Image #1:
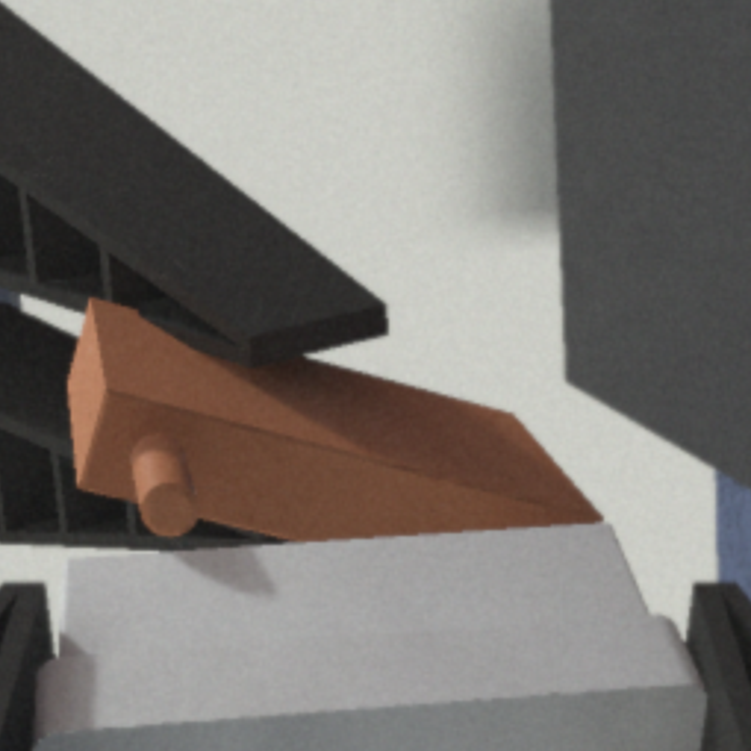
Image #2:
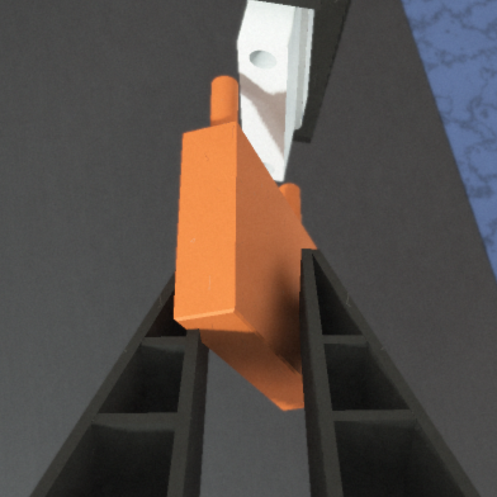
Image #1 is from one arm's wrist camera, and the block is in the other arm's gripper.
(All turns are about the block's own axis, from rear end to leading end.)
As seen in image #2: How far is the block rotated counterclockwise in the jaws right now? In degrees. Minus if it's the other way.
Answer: 21

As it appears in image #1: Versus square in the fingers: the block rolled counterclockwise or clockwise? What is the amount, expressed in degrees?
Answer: 21° clockwise

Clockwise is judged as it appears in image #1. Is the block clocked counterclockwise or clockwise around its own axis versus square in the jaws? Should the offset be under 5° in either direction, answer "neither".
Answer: clockwise
